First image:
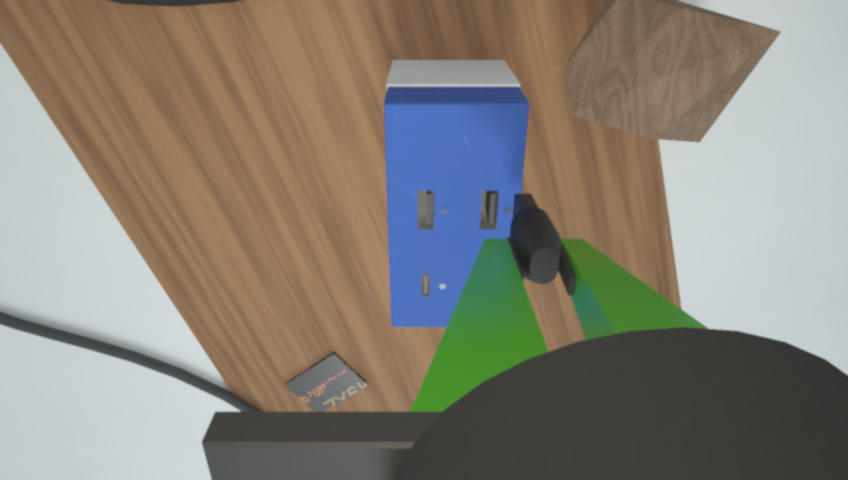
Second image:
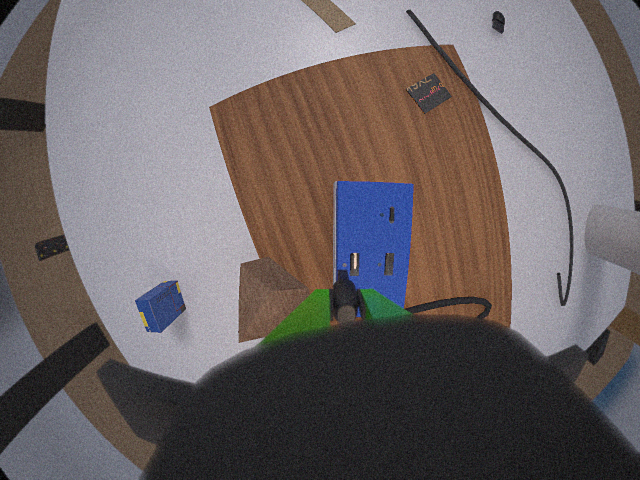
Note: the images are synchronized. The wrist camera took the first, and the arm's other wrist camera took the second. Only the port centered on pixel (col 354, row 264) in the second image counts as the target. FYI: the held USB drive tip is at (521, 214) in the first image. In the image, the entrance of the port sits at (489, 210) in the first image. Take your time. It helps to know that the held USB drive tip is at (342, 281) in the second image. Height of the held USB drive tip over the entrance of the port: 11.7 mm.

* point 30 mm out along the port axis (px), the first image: (502, 263)
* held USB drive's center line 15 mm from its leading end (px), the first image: (531, 237)
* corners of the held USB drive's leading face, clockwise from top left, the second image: (337, 269), (347, 269), (346, 292), (337, 292)
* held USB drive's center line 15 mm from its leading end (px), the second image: (344, 296)
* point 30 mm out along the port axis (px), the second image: (363, 287)
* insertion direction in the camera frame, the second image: [0.00, -0.23, 0.97]
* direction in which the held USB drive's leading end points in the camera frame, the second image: [0.01, -0.29, 0.96]
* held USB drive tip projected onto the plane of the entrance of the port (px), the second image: (340, 272)
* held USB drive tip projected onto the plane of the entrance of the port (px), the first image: (514, 196)
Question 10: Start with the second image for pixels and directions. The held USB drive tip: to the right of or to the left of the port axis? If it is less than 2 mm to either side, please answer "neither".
left
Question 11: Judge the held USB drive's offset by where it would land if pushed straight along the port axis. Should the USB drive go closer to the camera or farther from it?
Closer
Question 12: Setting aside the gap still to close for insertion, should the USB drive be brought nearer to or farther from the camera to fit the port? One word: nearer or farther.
nearer
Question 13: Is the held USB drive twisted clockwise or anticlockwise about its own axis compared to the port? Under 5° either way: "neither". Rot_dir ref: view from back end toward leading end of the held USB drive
neither
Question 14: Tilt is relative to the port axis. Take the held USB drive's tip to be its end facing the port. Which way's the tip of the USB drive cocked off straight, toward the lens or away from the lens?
Toward
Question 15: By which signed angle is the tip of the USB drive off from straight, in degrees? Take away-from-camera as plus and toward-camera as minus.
-3.3°
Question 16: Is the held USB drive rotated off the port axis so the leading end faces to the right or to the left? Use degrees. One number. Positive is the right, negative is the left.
1.5
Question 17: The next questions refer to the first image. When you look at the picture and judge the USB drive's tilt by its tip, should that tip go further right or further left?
The tip should go further right.
